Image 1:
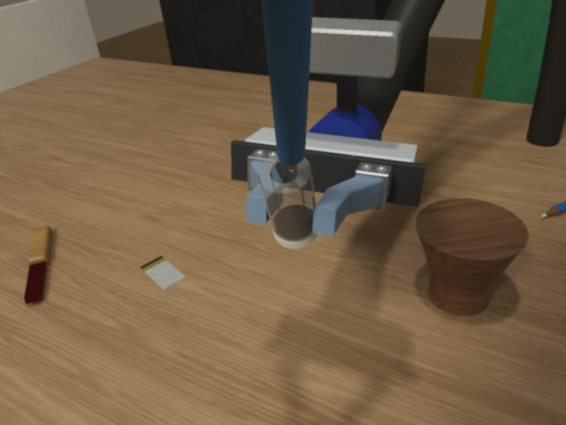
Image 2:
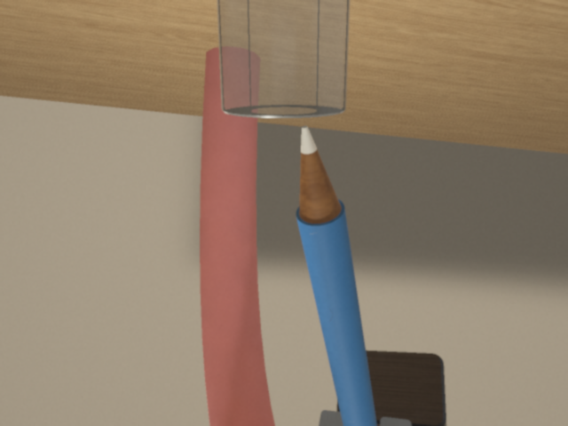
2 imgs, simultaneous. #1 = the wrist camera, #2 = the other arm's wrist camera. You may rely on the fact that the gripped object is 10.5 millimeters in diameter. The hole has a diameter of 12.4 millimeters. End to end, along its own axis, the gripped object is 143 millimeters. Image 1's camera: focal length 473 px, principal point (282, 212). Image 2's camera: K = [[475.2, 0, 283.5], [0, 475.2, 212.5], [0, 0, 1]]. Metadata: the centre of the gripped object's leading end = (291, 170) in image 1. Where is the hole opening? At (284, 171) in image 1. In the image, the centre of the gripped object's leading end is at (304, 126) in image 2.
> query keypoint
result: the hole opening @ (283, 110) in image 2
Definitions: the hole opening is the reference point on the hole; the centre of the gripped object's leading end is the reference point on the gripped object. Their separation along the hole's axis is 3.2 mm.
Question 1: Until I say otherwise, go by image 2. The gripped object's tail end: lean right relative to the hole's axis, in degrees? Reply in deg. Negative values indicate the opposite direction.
10

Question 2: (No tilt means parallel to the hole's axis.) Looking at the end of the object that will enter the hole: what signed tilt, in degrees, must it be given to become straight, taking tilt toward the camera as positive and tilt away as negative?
-18°

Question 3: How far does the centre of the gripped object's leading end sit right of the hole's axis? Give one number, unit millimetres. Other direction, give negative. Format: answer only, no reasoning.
3.9

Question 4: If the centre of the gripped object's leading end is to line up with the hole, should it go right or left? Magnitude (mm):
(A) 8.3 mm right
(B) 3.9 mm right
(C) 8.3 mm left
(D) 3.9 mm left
D
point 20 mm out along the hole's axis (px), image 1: (277, 138)
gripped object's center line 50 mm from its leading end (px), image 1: (290, 115)
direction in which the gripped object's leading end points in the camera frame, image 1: [0.03, 0.26, 0.97]
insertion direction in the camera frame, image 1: [0.13, 0.56, 0.81]
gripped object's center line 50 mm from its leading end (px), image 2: (337, 306)
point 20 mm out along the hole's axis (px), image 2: (284, 213)
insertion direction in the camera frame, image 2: [0.00, -0.95, -0.32]
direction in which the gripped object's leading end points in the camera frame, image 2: [-0.19, -0.79, -0.58]
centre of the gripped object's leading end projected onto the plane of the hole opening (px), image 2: (304, 109)
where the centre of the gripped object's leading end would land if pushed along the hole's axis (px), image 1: (292, 175)
